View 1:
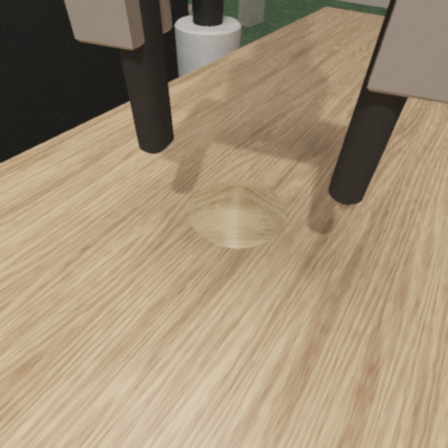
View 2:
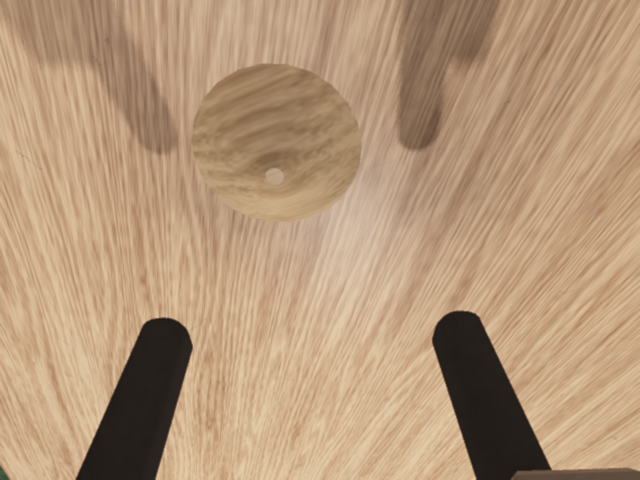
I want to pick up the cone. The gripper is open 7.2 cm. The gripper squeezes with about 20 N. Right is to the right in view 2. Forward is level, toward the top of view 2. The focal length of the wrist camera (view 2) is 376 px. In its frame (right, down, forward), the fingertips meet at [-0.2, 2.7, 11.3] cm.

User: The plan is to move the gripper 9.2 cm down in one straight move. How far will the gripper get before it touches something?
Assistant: About 5.8 cm
